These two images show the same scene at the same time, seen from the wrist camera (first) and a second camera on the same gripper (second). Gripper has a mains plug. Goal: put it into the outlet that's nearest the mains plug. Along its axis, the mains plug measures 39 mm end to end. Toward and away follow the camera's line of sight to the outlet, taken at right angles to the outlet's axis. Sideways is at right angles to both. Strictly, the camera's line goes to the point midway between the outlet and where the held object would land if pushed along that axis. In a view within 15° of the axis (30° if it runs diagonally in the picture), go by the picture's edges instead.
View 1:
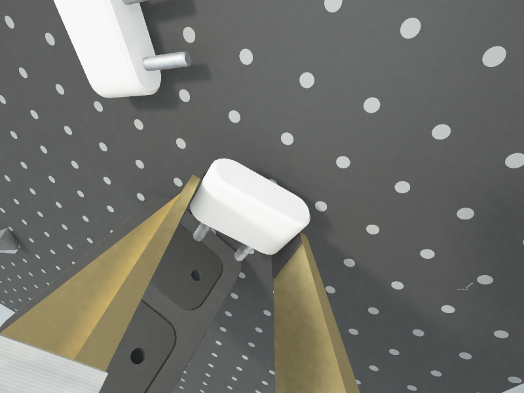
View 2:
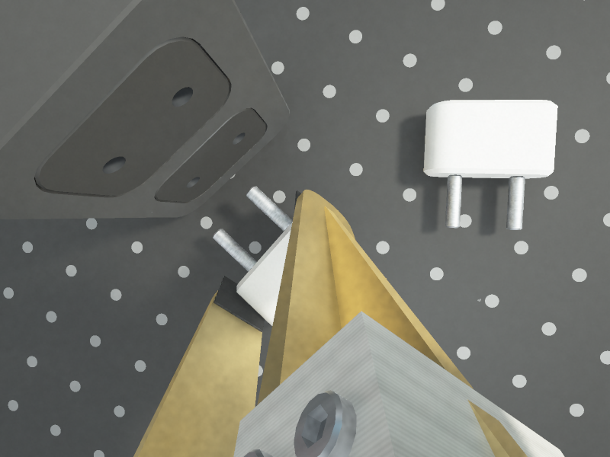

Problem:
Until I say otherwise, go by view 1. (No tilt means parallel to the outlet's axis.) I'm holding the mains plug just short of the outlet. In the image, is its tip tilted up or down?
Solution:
Down
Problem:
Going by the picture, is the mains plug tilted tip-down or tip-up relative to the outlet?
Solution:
tip-down
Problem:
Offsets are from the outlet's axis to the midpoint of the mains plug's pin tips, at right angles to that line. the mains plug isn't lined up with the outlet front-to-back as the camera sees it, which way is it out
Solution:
back, away from the camera
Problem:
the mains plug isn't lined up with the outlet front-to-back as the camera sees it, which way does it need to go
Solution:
forward, toward the camera
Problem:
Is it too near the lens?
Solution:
No
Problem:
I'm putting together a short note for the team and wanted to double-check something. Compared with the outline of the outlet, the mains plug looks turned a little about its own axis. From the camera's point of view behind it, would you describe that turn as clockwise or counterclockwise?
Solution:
Counterclockwise
